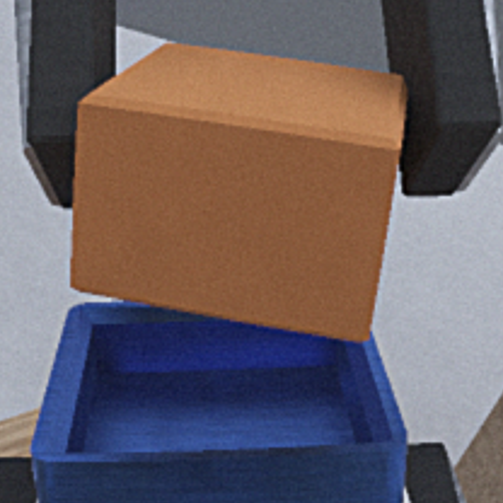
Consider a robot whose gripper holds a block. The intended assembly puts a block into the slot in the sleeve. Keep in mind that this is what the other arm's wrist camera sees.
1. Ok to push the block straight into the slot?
No. Tilt the block's tail end 7.2° left, pivoting on its leading end. Twist it 13.0° counterclockwise, as seen from its tail end. Move the block 3.4 mm left and 1.1 mm to the far side. Then slide it straight in.

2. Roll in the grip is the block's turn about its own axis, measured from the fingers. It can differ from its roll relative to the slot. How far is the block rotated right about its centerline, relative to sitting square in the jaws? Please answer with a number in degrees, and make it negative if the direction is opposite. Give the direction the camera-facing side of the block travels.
-13.1

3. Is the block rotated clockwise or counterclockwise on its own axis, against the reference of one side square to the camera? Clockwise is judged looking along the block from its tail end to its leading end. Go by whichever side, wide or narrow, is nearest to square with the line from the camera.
clockwise

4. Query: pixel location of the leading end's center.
(243, 263)

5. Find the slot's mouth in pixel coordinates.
(216, 366)

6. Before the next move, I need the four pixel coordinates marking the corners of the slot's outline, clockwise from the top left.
(92, 312), (336, 304), (375, 433), (62, 444)

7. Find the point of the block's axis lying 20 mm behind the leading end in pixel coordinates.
(263, 86)

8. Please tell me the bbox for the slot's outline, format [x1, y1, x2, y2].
[62, 304, 375, 444]

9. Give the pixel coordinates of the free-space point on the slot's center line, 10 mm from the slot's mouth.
(213, 288)

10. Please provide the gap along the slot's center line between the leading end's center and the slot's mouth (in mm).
13.4 mm

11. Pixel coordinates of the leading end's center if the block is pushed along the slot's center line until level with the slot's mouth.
(245, 370)

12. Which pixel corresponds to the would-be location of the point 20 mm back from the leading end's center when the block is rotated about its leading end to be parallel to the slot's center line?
(238, 84)

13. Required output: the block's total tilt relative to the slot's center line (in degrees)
7.3°
